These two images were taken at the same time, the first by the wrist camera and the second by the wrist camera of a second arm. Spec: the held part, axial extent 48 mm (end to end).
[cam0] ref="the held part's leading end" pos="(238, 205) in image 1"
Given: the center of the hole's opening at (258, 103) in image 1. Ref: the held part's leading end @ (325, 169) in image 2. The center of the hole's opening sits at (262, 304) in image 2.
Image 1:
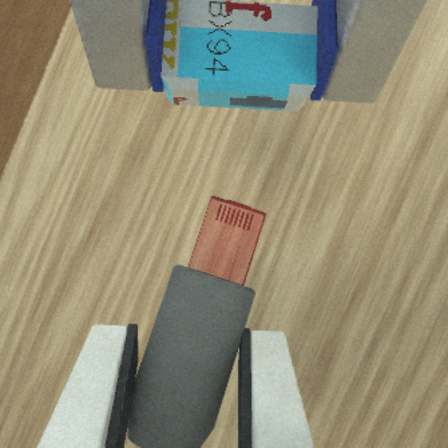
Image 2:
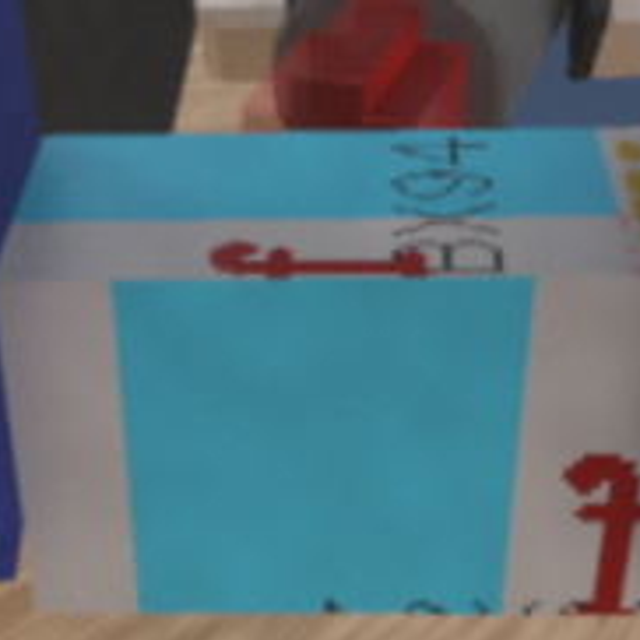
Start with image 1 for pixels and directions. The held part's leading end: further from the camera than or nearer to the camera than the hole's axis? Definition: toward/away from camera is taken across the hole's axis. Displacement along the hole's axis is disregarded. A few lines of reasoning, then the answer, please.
Image 1: leading end at (238, 205), hole at (258, 103)
Image 2: leading end at (325, 169), hole at (262, 304)
Let g be the gap along the axis, d the offset away from image 1's camera, and s the offset to the right in image 1
s ≈ -3.1 mm
In image 1 it looks 21.3 mm out along the axis: 0.97 g + 0.25 d = 21.3
In image 2 it looks 8.4 mm out along the axis: 0.41 g - 0.91 d - 0.06 s = 8.4
Solving: g = 21.8 mm, d = 0.8 mm
=> further
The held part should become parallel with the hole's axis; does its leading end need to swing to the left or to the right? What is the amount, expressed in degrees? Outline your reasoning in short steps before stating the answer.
Leading end at (238, 205)
30 mm back along its center line: (191, 351)
If it were straight, that would be at (231, 358)
The difference has a component of 40.6 px to the left
At about 5.11 px/mm, that's 40.6 / 5.11 = 7.9 mm
Its back end leans asin(7.9 / 30) = 15° that way, so its leading end points to the right
=> left, 15 deg
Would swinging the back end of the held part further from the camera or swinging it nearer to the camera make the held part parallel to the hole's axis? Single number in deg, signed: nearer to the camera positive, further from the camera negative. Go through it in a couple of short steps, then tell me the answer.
If it were straight, the held part would be seen about 85° from end-on
It's seen about 84° from end-on
Its back end leans 85 - 84 = 1° nearer to the camera, so its leading end points further from the camera
=> -1
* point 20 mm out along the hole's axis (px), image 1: (254, 197)
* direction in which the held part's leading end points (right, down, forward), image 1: [0.30, -0.93, 0.23]
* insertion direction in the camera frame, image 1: [0.04, -0.98, 0.21]
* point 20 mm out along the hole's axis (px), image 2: (276, 164)
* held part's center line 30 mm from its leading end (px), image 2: (436, 16)
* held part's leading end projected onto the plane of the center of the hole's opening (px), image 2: (318, 321)
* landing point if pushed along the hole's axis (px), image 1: (243, 103)
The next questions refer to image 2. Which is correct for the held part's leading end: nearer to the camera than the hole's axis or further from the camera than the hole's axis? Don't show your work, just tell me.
further
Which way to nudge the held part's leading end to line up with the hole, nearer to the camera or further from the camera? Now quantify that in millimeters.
nearer, 0.7 mm
